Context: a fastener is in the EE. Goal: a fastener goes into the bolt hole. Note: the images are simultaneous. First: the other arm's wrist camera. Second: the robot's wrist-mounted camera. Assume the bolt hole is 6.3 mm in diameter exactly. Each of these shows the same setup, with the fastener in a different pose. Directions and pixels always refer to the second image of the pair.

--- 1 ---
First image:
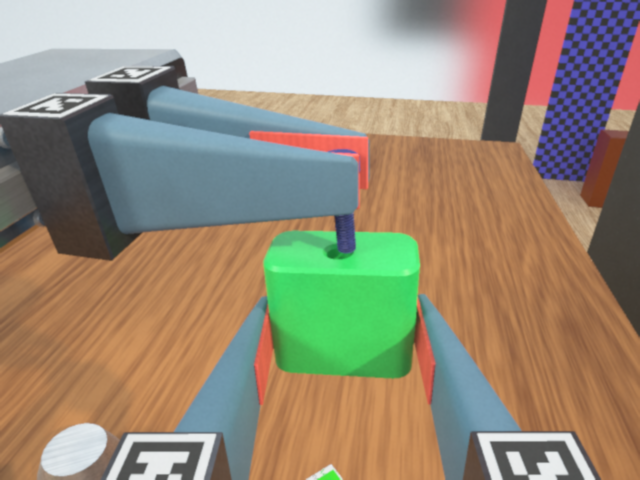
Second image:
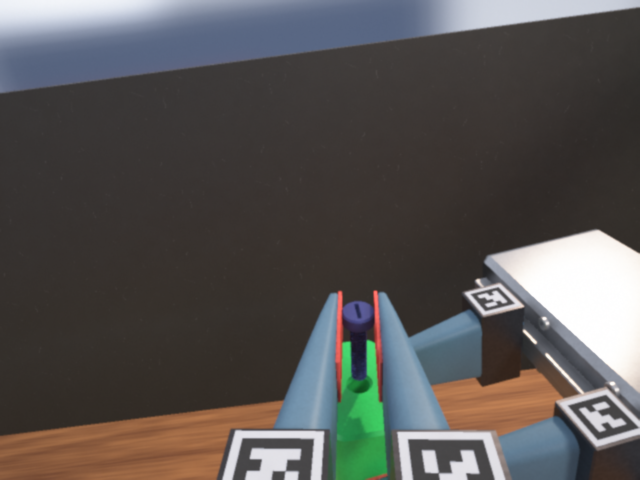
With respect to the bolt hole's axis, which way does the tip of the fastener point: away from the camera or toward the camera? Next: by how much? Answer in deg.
Away, 3°
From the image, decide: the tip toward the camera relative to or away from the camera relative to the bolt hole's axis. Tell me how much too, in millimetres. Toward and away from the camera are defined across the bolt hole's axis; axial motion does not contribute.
Away, 2 mm
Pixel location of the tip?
[359, 375]

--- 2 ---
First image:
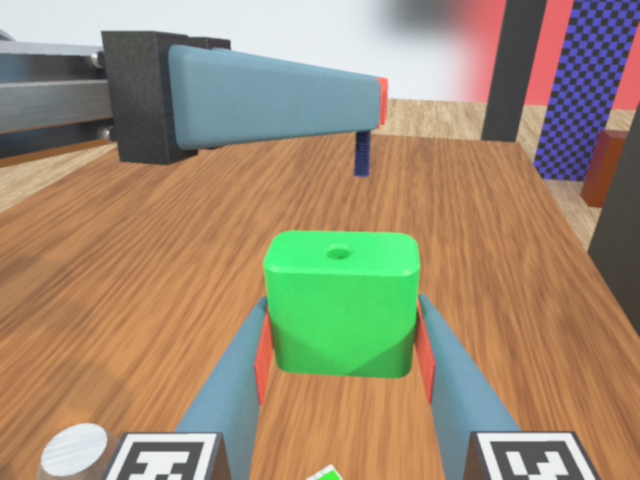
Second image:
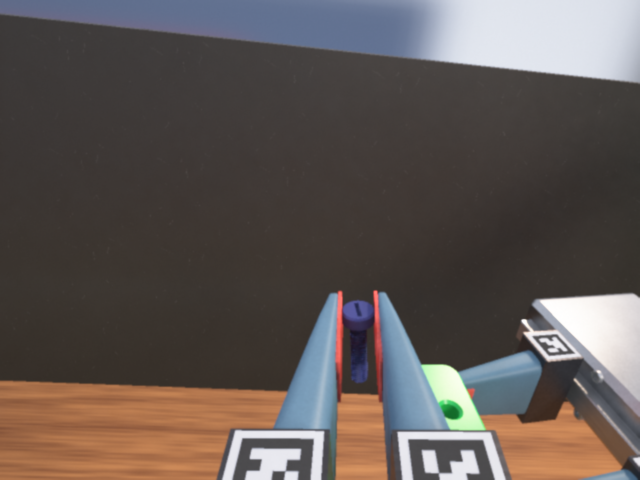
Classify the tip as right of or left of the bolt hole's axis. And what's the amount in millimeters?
Left, 29 mm
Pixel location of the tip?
[359, 377]

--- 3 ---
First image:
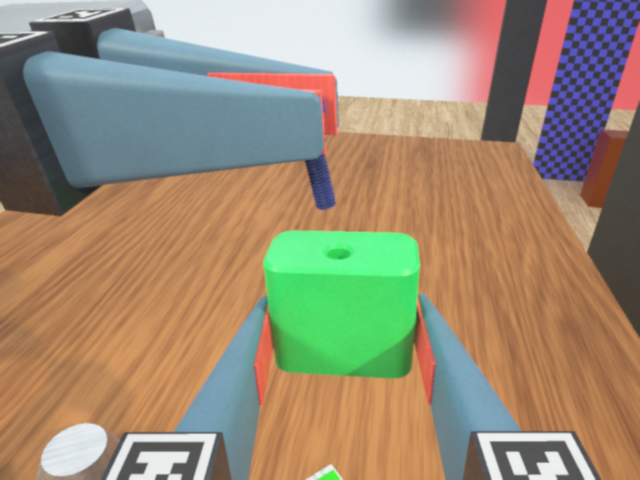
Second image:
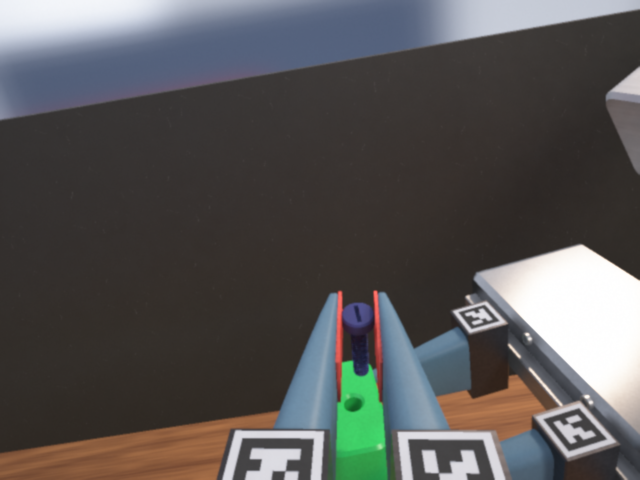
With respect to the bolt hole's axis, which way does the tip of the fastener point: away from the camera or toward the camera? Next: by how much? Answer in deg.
Away, 10°
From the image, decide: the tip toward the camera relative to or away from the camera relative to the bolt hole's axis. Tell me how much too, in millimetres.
Toward, 2 mm
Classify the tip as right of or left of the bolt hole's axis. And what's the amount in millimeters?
Right, 4 mm
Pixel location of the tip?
[361, 370]

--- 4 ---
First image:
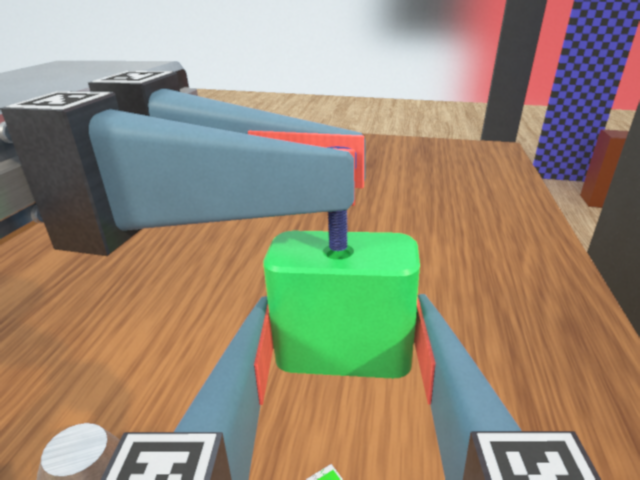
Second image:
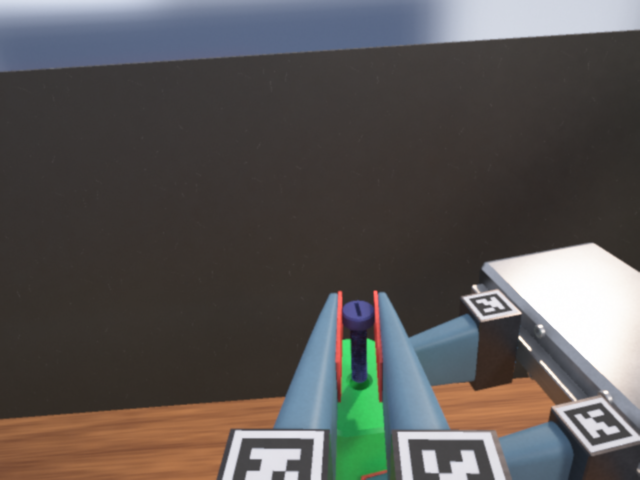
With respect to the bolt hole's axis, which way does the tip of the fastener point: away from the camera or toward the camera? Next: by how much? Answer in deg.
0°
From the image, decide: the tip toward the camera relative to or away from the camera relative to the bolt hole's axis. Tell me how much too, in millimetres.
0 mm
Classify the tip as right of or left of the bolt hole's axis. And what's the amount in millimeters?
0 mm
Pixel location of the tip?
[359, 377]
